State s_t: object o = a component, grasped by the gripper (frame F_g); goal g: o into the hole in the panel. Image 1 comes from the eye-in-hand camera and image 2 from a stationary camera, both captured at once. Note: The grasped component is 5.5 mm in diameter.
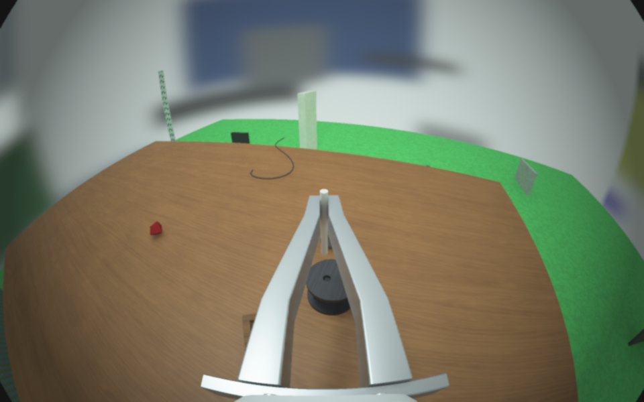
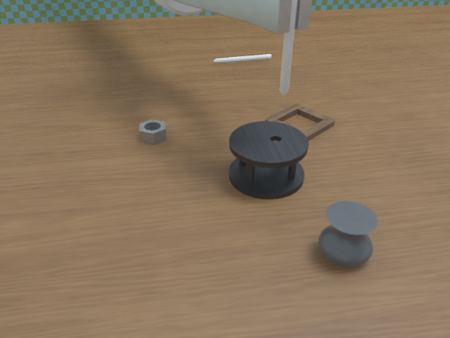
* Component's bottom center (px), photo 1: (324, 255)
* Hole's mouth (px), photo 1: (326, 277)
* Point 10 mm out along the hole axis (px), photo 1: (327, 271)
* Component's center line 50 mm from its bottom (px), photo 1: (324, 206)
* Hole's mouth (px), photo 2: (275, 138)
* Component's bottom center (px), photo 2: (283, 94)
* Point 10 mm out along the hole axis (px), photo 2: (276, 124)
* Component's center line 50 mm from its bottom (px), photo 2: (291, 8)
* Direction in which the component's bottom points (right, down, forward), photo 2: [0.00, 0.82, 0.57]
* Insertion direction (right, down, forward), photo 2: [0.00, 0.82, 0.57]
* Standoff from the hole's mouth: 30.2 mm
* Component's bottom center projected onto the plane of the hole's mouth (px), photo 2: (279, 138)
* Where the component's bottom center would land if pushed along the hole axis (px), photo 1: (324, 276)
